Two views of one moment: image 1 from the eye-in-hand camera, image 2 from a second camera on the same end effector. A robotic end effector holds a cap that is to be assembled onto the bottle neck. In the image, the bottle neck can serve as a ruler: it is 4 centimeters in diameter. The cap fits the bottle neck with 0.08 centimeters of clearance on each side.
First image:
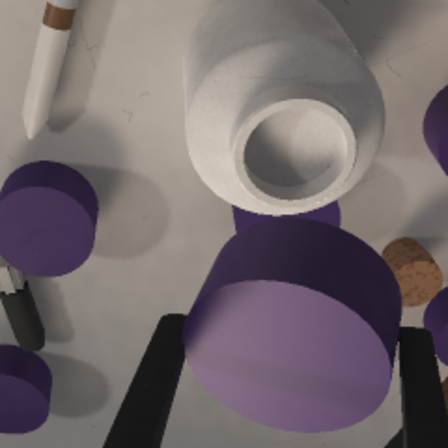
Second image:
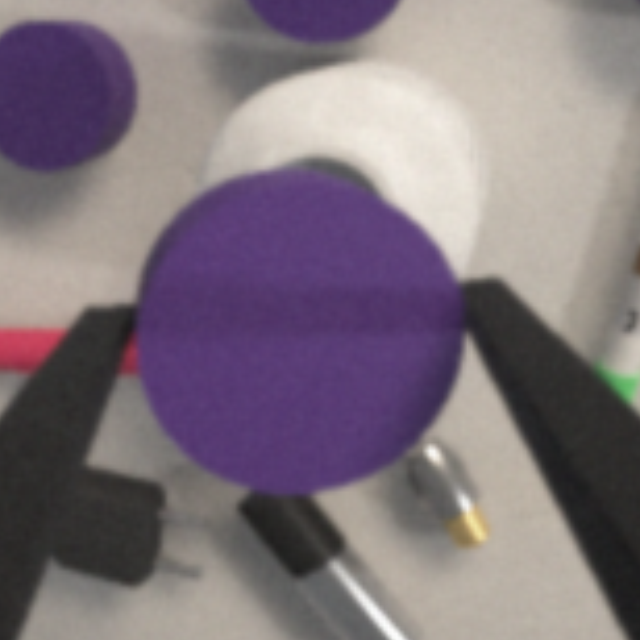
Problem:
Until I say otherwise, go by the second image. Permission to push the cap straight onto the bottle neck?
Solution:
No. Tilt the cap's back end 22° left and 3° down in the image, pivoting on its leading end. Move the cap 8.6 mm left and 1.0 mm down in the image. Then slide it straight on.
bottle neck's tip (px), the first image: (295, 155)
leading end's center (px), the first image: (305, 297)
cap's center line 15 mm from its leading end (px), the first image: (291, 342)
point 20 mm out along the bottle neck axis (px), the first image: (306, 188)
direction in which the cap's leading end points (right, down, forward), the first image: [0.15, -0.53, 0.84]
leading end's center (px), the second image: (282, 309)
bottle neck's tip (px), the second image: (316, 229)
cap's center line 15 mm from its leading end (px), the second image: (297, 332)
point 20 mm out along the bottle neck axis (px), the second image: (296, 248)
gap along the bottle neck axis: 68.0 mm
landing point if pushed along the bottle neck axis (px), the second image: (355, 226)
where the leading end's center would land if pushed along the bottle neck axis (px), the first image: (268, 158)
